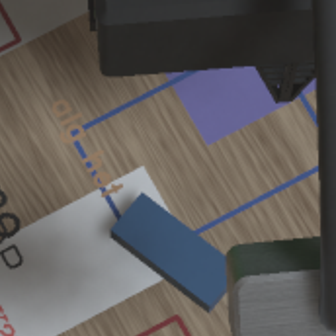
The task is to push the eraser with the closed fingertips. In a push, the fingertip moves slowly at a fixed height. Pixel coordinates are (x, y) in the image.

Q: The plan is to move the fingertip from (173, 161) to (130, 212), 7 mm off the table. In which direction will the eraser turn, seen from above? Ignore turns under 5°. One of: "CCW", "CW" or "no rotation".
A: CCW
